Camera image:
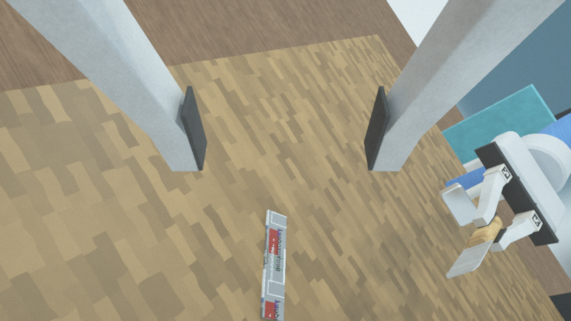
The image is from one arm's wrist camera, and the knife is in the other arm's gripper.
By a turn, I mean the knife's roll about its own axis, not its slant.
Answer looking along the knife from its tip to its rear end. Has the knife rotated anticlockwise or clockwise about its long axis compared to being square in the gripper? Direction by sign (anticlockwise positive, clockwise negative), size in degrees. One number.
3

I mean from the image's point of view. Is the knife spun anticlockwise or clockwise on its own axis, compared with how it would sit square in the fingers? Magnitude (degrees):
anticlockwise, 3 degrees
